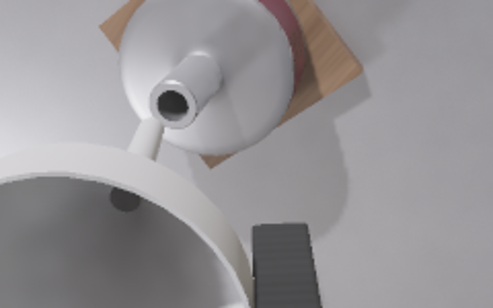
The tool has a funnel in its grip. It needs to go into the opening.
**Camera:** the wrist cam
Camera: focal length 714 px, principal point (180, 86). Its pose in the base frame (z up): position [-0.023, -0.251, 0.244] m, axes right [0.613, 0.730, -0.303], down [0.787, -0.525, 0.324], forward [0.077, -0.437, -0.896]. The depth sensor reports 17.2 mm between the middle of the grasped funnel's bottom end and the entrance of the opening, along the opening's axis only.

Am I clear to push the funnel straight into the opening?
No. Swing the funnel's rear end 11.2 degrees left, pivoting on its tip. Then slide it straight in.
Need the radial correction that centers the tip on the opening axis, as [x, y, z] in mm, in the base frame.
[0.0, 0.1, 0.0]
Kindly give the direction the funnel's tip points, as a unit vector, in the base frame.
[-0.12, -0.15, -0.98]
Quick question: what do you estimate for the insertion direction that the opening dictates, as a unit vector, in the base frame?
[0.00, 0.00, -1.00]
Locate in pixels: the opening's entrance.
(172, 106)
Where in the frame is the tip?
(151, 129)
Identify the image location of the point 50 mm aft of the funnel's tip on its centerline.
(113, 229)
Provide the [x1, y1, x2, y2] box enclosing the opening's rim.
[156, 90, 188, 121]
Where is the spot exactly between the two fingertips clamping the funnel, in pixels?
(101, 248)
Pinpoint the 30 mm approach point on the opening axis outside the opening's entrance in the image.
(134, 148)
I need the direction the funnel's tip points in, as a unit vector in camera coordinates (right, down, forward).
[0.11, -0.34, 0.93]
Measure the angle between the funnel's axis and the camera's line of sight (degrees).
24.9 degrees
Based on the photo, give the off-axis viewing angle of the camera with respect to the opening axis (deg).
28.0 degrees
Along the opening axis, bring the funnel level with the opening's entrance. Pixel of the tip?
(172, 106)
